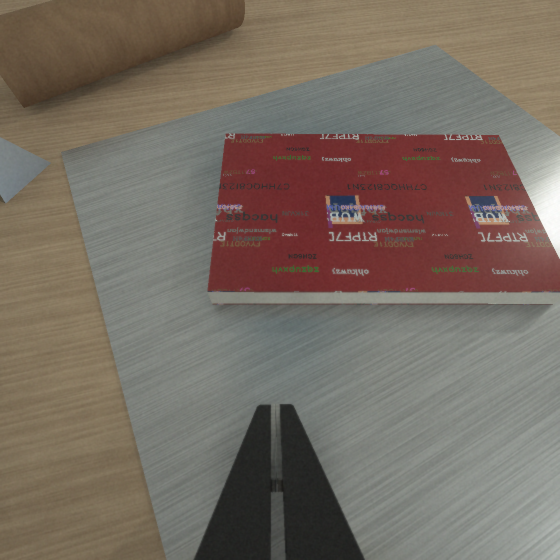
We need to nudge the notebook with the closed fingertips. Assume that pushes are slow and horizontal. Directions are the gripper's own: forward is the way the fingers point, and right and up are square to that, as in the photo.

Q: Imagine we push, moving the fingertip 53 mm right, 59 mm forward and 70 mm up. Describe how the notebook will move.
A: It slides along with almost no turn.
